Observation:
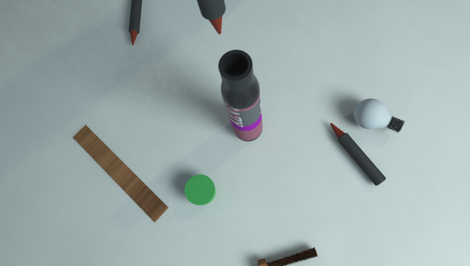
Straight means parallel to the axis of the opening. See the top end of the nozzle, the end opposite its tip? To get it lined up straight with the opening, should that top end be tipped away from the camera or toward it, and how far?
Toward the camera, 3 degrees.
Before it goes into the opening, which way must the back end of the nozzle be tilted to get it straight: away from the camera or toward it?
The back end must be tilted 3° toward the camera.
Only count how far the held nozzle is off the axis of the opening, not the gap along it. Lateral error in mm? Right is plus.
-4.4 mm
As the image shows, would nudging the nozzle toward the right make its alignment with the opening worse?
No
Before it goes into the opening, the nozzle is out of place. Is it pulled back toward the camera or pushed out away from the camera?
Pulled back
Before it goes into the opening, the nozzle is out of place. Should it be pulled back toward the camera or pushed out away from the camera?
Pushed out
